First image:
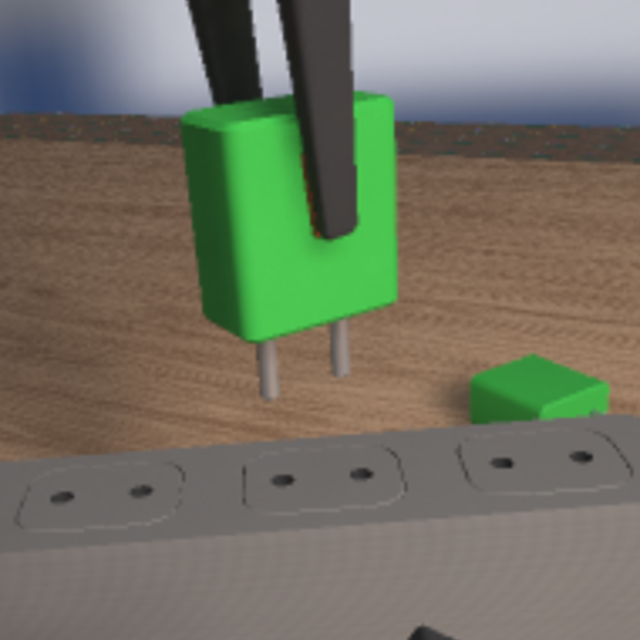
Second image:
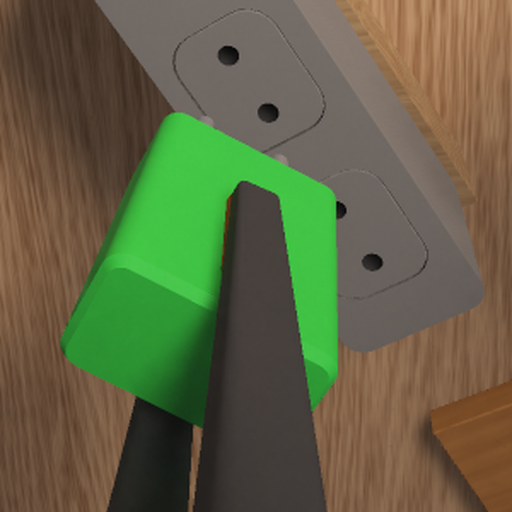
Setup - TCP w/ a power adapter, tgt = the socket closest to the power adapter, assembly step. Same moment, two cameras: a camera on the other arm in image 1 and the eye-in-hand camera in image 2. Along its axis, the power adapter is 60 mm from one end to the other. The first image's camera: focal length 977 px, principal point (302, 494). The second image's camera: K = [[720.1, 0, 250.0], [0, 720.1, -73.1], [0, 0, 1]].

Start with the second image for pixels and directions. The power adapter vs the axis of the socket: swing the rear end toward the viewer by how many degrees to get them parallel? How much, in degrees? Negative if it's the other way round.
0

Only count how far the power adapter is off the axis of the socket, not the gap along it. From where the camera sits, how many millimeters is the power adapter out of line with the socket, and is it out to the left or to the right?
1.5 mm, to the right

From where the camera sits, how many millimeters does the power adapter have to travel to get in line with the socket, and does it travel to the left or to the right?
1.5 mm, to the left
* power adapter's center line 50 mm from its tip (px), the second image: (206, 312)
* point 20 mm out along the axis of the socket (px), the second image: (239, 125)
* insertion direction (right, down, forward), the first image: [0.07, 0.86, 0.50]
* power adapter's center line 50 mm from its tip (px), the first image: (290, 157)

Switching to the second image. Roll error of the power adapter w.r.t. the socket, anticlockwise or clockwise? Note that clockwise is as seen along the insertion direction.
anticlockwise

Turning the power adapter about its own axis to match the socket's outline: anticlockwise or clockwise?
clockwise
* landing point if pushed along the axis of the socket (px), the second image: (252, 91)

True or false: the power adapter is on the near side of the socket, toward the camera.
False

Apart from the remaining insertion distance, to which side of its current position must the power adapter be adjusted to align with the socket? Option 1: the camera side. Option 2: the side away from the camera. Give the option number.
1
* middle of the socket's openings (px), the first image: (322, 477)
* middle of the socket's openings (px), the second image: (248, 84)
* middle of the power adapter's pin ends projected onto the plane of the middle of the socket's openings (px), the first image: (312, 477)
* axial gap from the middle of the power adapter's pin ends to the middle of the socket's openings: 24.0 mm
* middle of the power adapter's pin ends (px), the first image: (306, 385)
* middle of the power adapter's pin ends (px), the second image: (242, 142)
